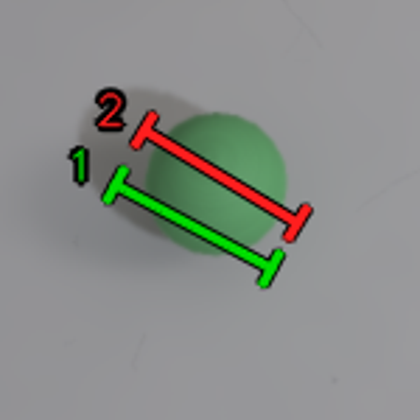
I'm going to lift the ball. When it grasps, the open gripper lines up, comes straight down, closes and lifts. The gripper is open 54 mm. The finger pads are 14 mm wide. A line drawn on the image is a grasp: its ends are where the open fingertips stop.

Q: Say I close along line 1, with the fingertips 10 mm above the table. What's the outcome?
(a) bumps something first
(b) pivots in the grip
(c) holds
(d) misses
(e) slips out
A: c
